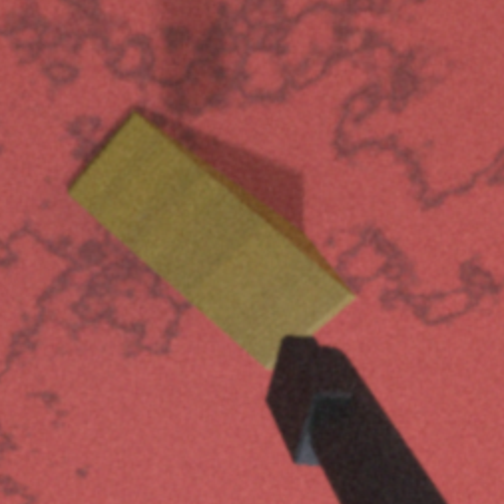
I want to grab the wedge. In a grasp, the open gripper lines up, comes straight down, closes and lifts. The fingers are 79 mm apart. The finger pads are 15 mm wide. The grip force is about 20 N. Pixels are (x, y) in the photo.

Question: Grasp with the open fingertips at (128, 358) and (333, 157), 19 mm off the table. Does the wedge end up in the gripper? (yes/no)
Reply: yes
